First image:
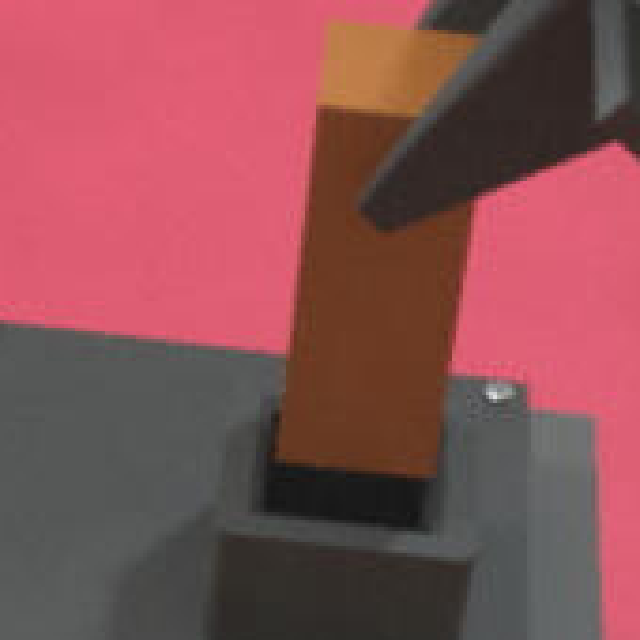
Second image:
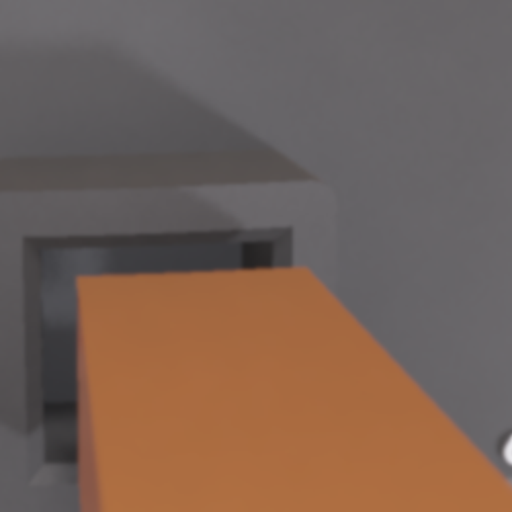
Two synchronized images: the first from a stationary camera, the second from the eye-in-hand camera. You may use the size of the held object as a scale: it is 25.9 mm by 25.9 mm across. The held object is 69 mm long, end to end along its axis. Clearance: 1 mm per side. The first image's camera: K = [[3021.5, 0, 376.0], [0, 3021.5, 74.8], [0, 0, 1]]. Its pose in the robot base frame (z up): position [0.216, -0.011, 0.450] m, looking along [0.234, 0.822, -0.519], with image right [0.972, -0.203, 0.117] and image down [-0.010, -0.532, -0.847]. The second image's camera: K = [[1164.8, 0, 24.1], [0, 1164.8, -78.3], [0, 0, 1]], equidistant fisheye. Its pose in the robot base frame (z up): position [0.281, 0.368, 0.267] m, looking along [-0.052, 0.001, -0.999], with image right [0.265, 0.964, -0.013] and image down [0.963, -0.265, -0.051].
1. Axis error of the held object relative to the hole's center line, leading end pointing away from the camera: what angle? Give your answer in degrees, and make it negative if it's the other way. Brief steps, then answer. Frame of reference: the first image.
Leading end at (357, 421)
50 mm back along its center line: (392, 172)
If it were straight, that would be at (393, 171)
The difference has a component of 0.9 px toward the camera
At about 3.46 px/mm, that's 0.9 / 3.46 = 0.3 mm
Its tail end leans asin(0.3 / 50) = 0° that way
Final answer: 0
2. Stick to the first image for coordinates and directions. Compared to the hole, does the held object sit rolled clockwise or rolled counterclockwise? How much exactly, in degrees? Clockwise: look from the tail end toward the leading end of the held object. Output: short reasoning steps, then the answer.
Across its leading end, its midline runs from (280, 412) to (435, 430)
Matched to the hole, that would run from (280, 412) to (435, 429)
So it's rolled about 0°
Final answer: 0°
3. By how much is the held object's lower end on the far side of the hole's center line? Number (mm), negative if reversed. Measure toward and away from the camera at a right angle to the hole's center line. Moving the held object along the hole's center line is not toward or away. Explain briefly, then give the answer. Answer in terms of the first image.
The first image: leading end at (357, 421), hole at (350, 463)
The second image: leading end at (192, 380), hole at (159, 361)
Let g be the gap along the axis, d the offset away from the first image's camera, and s the offset to the right in the first image
s ≈ 0.1 mm
In the first image it looks 7.0 mm out along the axis: 0.78 g + 0.62 d = 7.0
In the second image it looks 2.9 mm across the axis (right is positive): 0.95 d - 0.32 s = 2.9
Solving: g = 6.5 mm, d = 3.1 mm
Final answer: +3.1
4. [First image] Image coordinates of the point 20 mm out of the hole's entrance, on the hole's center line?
(364, 367)
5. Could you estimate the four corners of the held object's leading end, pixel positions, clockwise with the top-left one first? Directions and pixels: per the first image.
(285, 365), (437, 382), (433, 479), (274, 461)
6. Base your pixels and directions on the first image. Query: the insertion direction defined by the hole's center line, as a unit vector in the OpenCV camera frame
[-0.12, 0.85, 0.52]
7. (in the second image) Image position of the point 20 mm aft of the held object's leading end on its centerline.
(216, 445)
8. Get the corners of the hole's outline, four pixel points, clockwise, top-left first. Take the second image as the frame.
(39, 253), (276, 243), (271, 459), (44, 470)
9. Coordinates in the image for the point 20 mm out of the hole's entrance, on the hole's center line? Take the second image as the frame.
(178, 422)
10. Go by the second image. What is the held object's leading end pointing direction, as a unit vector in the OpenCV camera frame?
[0.02, 0.06, 1.00]
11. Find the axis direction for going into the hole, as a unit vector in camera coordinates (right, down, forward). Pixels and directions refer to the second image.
[0.01, 0.05, 1.00]
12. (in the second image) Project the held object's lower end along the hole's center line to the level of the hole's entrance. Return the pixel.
(185, 362)
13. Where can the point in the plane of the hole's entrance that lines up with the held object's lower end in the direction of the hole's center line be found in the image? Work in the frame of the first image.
(353, 451)
